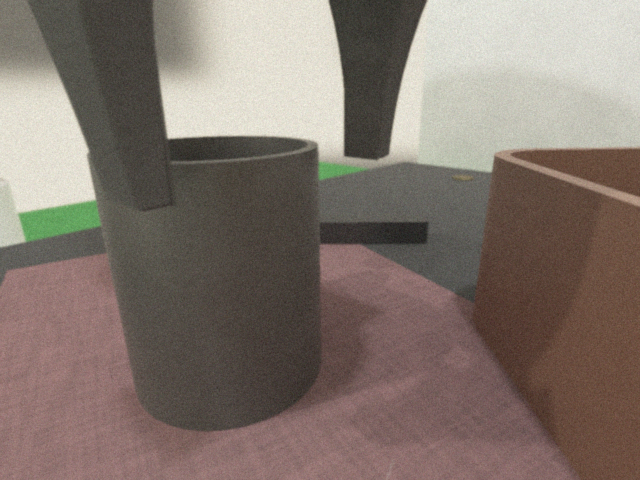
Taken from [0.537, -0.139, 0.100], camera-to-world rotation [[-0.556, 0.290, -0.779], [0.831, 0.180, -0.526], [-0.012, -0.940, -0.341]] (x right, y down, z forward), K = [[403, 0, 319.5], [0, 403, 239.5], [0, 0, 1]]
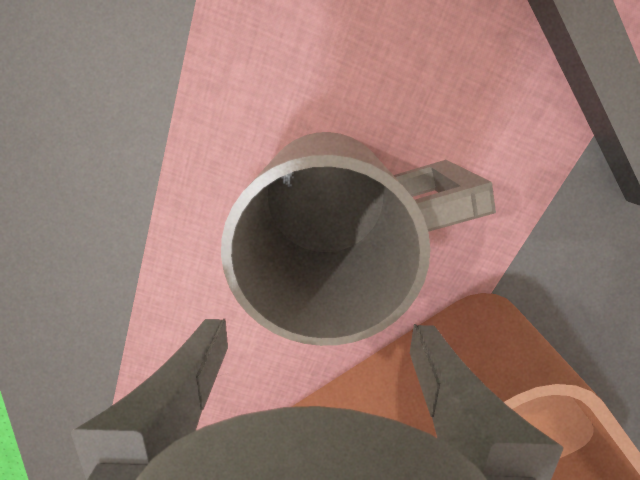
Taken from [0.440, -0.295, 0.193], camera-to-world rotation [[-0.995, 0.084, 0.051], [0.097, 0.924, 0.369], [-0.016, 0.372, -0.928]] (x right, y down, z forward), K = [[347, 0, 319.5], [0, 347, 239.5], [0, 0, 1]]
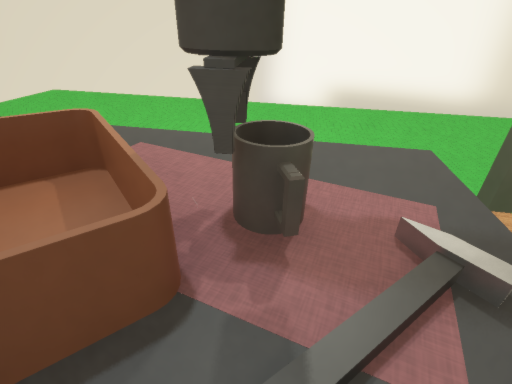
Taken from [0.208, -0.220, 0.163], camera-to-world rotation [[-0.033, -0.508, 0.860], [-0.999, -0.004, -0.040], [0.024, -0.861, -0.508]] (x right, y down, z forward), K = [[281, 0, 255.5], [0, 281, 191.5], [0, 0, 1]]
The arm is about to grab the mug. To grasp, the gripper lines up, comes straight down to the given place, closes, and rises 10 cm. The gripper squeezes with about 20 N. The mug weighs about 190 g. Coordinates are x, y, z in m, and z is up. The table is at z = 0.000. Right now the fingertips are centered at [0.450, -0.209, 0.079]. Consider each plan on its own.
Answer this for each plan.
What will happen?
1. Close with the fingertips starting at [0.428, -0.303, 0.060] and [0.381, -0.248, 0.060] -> It's held firmly, and lifts cleanly.
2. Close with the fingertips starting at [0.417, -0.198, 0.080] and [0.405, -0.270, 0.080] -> It slips out as the fingers close.
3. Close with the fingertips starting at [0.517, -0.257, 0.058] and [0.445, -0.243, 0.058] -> It's held firmly, and lifts cleanly.
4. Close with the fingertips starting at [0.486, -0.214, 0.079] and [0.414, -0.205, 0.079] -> It slips out as the fingers close.
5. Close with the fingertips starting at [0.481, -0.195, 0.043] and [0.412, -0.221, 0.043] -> A finger hits the mug on the way in.
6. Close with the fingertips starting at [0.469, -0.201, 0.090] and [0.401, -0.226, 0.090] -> The fingers miss it, and close on air.
